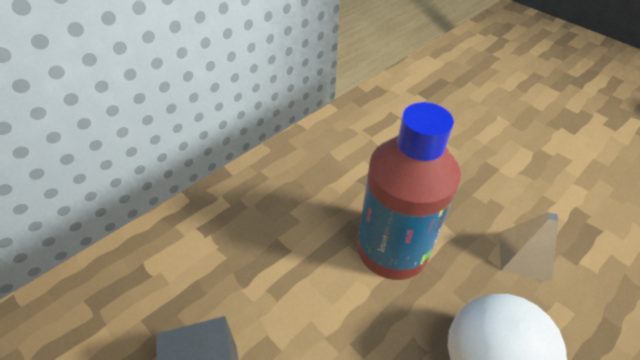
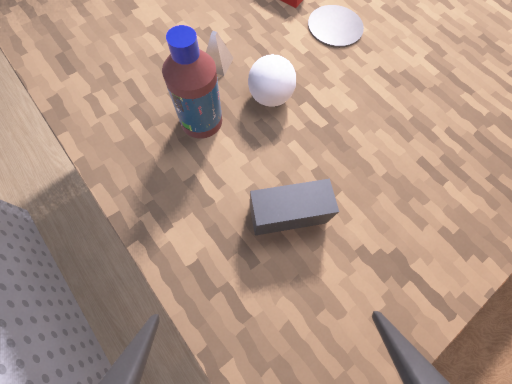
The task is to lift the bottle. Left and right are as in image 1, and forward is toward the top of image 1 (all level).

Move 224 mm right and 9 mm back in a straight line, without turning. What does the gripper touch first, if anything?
Nothing
